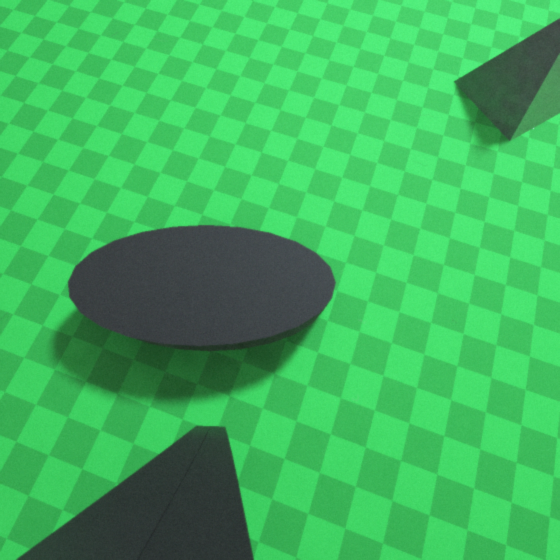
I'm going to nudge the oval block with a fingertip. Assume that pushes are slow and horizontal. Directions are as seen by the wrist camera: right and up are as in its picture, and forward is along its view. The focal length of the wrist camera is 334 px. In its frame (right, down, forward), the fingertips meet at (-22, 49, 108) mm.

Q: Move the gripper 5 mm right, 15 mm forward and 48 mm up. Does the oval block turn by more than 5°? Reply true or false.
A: true
